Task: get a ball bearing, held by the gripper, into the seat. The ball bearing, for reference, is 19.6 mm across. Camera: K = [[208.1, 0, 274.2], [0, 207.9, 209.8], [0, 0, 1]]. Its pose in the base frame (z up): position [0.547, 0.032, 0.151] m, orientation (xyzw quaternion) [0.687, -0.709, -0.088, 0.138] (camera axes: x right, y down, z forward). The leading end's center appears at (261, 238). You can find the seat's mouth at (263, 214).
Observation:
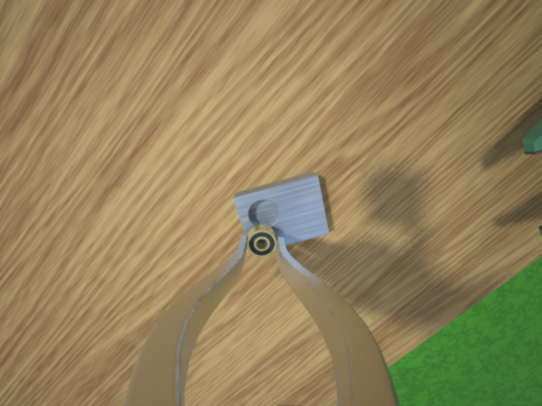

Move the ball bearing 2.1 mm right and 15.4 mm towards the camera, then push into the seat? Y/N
Yes. It's already straight, so go ahead.
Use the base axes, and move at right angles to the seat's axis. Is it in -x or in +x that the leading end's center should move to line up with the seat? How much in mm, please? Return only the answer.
15.4 mm +x
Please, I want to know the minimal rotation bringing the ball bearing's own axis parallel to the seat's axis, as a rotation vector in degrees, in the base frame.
[0, 0, 0]
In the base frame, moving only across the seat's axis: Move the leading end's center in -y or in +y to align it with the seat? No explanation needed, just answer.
-y
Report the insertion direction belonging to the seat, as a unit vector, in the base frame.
[0.00, 0.00, -1.00]
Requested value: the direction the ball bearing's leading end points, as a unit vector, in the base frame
[0.00, 0.00, -1.00]
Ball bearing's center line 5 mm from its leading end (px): (261, 241)
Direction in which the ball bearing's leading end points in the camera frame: [-0.07, -0.32, 0.95]
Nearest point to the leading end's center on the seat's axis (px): (263, 216)
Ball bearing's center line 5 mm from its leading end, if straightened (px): (261, 241)
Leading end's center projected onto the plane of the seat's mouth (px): (261, 235)
